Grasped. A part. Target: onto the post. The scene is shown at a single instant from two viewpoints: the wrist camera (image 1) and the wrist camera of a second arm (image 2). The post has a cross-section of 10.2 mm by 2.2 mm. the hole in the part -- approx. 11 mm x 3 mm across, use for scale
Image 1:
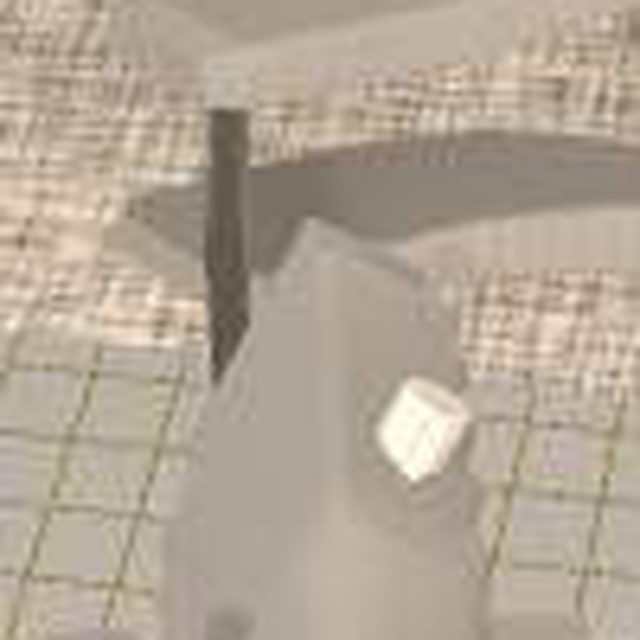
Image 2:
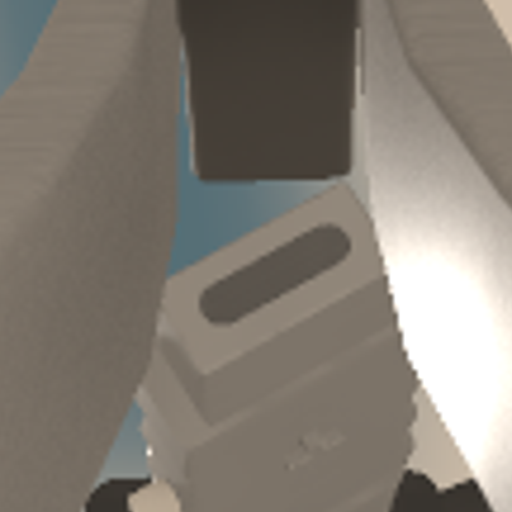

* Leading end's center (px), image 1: (303, 358)
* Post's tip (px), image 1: (227, 307)
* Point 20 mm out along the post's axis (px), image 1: (226, 457)
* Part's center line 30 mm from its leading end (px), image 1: (313, 613)
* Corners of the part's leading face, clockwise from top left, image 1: (309, 212), (427, 269), (298, 497), (183, 444)
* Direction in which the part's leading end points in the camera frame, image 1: [0.00, -0.51, 0.86]
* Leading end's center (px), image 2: (275, 274)
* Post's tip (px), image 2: (272, 164)
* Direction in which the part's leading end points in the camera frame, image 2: [-0.04, -0.49, -0.87]
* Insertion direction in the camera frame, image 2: [-0.03, -0.49, -0.87]
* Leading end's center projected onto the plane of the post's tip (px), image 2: (273, 225)
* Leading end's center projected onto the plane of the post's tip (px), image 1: (301, 303)
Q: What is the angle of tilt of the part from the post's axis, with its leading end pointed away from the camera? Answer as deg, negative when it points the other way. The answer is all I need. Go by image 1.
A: 0
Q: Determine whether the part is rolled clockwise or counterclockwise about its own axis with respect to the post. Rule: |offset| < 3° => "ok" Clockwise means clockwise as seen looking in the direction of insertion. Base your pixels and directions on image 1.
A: Clockwise
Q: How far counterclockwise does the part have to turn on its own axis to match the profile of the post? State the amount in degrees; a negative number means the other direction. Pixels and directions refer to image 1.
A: 29
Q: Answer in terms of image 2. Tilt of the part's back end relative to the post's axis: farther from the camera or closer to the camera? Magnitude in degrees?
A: 0°
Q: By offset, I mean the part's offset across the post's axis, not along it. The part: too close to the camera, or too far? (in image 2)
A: Too close
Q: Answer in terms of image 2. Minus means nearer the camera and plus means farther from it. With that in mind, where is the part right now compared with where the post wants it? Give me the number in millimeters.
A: -4 mm
